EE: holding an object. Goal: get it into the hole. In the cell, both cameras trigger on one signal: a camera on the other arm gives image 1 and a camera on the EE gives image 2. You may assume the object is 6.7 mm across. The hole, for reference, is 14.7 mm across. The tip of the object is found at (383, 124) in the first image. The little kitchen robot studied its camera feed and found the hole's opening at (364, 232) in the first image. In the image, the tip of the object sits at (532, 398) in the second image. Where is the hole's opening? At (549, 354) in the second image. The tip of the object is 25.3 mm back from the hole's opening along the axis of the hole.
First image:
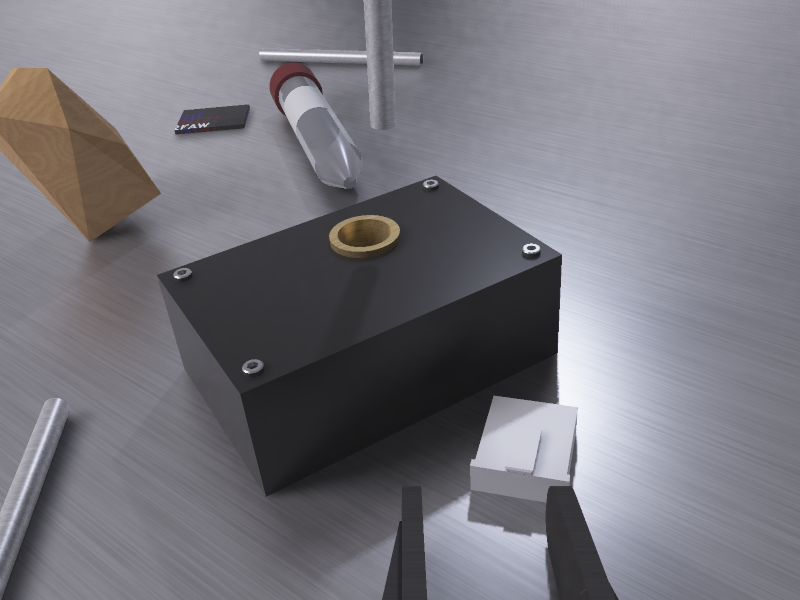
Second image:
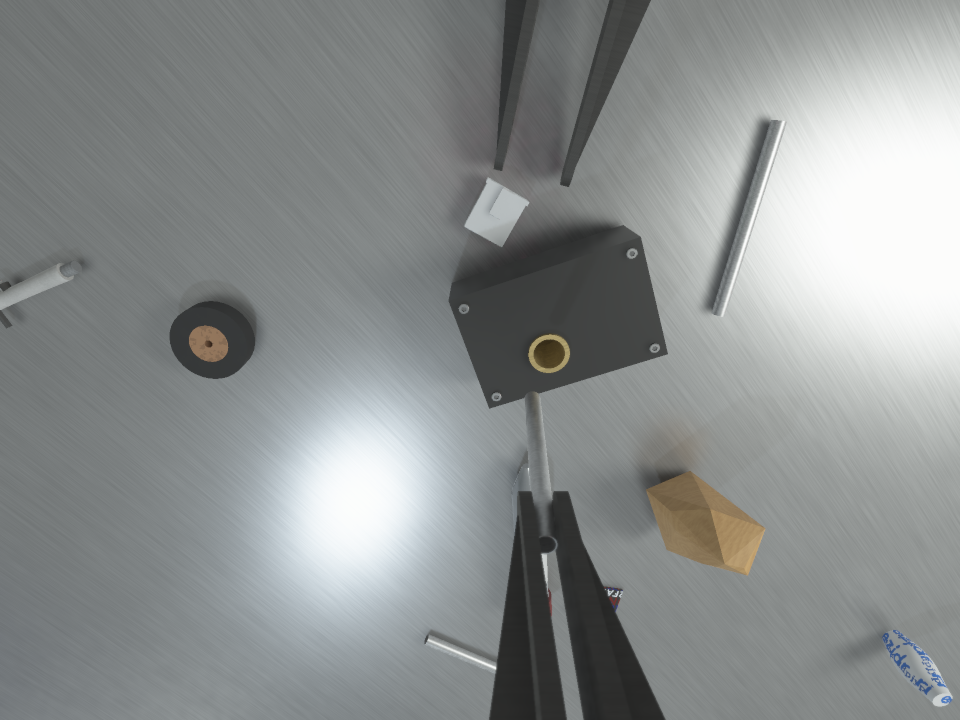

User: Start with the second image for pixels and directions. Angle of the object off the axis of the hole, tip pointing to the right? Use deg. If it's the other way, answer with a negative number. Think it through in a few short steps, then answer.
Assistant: Tip at (532, 398)
50 mm back along its center line: (538, 462)
If it were straight, that would be at (544, 462)
The difference has a component of 6.6 px to the left
At about 2.88 px/mm, that's 6.6 / 2.88 = 2.3 mm
Its tail end leans asin(2.3 / 50) = 3° that way, so its tip points to the right
Answer: 3

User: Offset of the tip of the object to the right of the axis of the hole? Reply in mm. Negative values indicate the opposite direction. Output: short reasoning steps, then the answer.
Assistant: Tip at (532, 398), hole at (549, 354)
Gap along the axis ≈ 25.3 mm
Pushed straight in, it lands at (527, 374)
Its miss has a component of 25.7 px to the left
Scale that way ≈ 2.15 px/mm
Offset = 25.7 / 2.15 = 12.0 mm
Answer: -12.0

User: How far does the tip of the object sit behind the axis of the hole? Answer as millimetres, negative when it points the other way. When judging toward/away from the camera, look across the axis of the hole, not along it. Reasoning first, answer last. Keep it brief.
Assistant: The second image: tip at (532, 398), hole at (549, 354)
The first image: tip at (383, 124), hole at (364, 232)
Let g be the gap along the axis, d the offset away from the second image's camera, and s the offset to the right in the second image
s ≈ -12.0 mm
In the second image it looks 16.1 mm out along the axis: 0.39 g + 0.92 d + 0.05 s = 16.1
In the first image it looks 27.6 mm out along the axis: 0.86 g + 0.47 d - 0.19 s = 27.6
Solving: g = 25.4 mm, d = 7.4 mm
Answer: 7.4
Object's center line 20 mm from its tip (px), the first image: (379, 49)
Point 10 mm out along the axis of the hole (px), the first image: (360, 199)
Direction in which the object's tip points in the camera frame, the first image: [0.04, 0.83, 0.56]
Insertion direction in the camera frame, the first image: [0.08, 0.82, 0.57]
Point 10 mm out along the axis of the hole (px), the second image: (551, 362)
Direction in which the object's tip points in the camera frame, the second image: [0.05, -0.39, 0.92]
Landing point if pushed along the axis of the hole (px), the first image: (391, 208)
